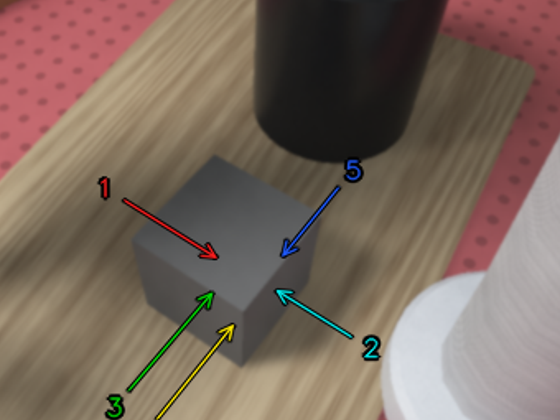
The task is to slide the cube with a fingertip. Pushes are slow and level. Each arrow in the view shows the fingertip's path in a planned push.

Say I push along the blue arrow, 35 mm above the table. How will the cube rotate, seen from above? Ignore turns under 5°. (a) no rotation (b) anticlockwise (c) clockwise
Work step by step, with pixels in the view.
The push goes from (338, 187) to (283, 255).
In the view, it goes mostly down.
The center of mass is at (228, 262). Projected to the push's height, it's at (227, 247).
The push's line passes right of the center of mass.
Pushing down, right of the center of mass, turns it clockwise.
Answer: c
